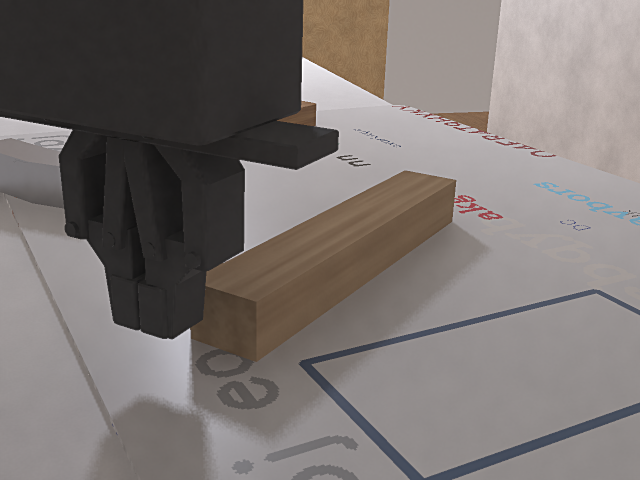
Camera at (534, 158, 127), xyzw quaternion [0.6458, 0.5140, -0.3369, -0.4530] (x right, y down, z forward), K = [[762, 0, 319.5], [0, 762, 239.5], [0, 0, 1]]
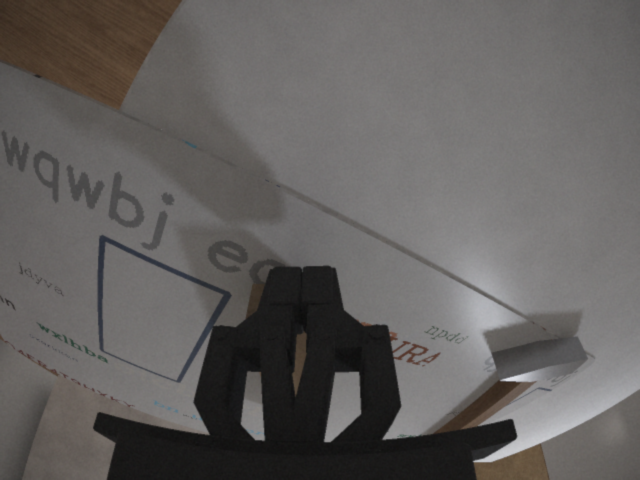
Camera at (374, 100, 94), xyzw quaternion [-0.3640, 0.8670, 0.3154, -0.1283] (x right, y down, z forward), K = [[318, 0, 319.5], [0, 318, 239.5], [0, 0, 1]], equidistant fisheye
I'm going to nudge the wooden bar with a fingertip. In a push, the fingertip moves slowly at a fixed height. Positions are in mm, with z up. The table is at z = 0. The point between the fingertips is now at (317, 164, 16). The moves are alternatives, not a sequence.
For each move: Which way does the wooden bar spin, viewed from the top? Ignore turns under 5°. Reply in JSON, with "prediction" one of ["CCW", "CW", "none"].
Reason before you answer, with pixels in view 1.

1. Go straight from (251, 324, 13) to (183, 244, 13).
Center of mass: (346, 245)
Path: (520, 227) to (306, 189)
Looking along the push, its line passes 53 mm right of the center of mass.
Pushing on the right turns it counterclockwise.
Answer: {"prediction": "CCW"}

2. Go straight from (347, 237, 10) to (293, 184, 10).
Center of mass: (346, 245)
Path: (408, 362) to (212, 299)
Looking along the push, its line passes 71 mm left of the center of mass.
Pushing on the left turns it clockwise.
Answer: {"prediction": "CW"}
